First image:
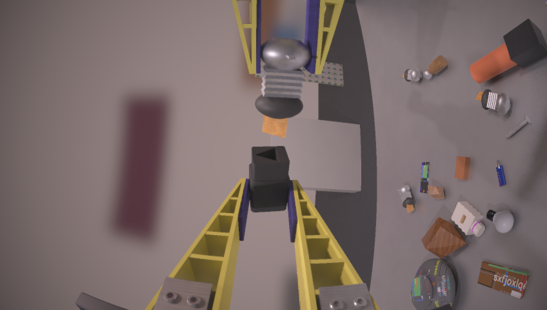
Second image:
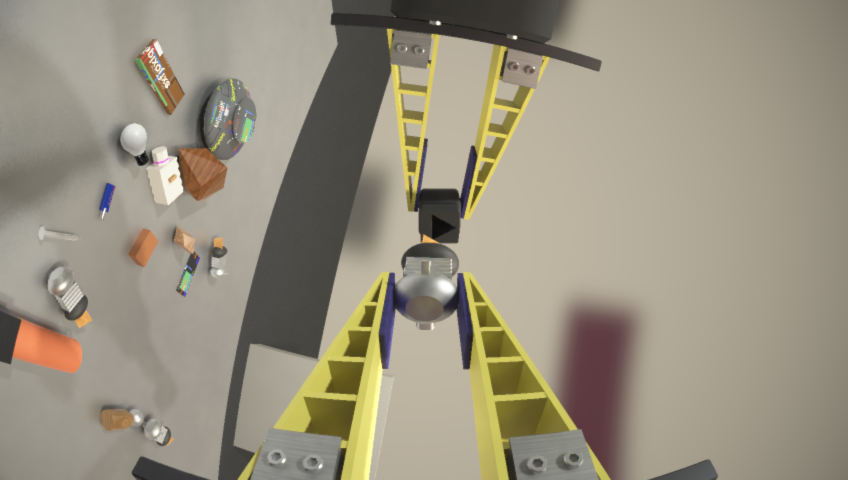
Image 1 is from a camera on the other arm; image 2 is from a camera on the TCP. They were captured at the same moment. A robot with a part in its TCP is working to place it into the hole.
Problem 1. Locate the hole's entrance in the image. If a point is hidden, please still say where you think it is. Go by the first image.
x=270, y=154
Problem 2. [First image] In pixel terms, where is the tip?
x=276, y=132
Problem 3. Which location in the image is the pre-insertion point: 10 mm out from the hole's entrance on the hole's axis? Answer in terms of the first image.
x=270, y=138
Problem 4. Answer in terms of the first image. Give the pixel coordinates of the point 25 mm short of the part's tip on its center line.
x=280, y=90
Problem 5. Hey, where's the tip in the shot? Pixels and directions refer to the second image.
x=431, y=247
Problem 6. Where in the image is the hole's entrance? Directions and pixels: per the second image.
x=439, y=227
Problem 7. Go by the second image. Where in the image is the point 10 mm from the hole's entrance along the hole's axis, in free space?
x=439, y=235
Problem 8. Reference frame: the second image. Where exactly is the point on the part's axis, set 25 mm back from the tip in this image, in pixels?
x=428, y=272
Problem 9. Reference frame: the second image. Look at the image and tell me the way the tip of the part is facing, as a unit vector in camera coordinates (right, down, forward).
[0.09, -0.41, 0.91]
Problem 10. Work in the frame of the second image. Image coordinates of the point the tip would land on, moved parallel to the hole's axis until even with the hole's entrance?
x=432, y=238
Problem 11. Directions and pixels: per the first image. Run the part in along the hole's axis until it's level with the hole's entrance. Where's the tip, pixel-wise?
x=275, y=148
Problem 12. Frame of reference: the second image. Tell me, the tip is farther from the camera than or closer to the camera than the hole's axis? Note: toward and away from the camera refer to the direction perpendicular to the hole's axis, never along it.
farther
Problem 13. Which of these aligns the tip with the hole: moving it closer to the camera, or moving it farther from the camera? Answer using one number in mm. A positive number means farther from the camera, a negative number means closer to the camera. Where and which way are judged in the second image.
-6.1
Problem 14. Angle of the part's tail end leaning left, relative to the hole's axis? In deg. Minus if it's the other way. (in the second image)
2
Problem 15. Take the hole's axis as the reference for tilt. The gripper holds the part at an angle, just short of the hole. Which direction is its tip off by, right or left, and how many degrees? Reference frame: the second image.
Right, 2 degrees
